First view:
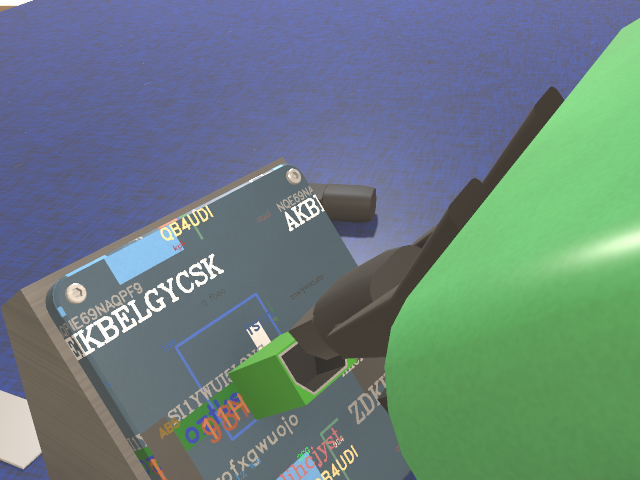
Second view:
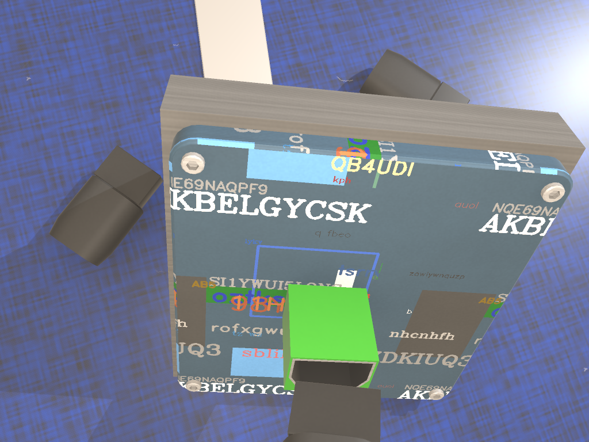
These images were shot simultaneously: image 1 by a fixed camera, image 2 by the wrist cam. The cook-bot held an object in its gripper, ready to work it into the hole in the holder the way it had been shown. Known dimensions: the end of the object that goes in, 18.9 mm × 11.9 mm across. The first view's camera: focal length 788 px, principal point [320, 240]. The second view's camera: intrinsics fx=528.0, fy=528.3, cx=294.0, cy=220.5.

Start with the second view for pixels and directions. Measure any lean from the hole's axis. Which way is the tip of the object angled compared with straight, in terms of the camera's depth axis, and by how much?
Away from the camera, 6°
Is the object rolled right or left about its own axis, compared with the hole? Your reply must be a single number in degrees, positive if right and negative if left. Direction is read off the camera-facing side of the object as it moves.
-9
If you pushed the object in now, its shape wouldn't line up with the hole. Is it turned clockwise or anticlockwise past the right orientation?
It's turned anticlockwise past it.
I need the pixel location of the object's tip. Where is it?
[337, 400]
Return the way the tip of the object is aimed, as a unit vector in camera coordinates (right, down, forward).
[0.14, -0.60, 0.79]
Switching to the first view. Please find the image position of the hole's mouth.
[317, 358]
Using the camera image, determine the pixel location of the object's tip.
[327, 325]
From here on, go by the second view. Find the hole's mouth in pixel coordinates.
[330, 375]
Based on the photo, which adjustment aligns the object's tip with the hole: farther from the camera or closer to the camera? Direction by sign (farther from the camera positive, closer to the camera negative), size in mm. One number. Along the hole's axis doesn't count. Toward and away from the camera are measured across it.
7.2
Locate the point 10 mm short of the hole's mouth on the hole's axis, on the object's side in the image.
[333, 412]
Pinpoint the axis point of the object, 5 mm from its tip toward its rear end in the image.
[335, 419]
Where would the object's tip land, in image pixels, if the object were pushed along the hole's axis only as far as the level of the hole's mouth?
[333, 359]
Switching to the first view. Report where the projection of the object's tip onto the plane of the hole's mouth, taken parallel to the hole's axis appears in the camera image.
[302, 335]
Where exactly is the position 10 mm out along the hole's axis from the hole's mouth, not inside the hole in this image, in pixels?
[341, 349]
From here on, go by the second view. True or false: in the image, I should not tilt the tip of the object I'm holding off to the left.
False
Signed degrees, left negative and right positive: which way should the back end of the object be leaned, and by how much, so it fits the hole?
+9°
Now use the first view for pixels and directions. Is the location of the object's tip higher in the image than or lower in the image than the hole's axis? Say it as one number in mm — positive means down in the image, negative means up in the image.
-7.0
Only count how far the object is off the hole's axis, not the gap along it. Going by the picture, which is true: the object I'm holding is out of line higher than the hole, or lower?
higher
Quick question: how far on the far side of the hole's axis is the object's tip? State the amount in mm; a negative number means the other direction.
-2.2
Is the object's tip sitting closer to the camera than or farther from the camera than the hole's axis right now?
Closer
